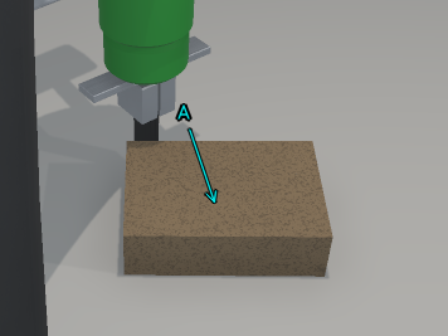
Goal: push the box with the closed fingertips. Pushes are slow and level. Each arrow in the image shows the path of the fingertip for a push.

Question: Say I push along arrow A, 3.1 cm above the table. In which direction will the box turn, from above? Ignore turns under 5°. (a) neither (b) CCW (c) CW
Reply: b
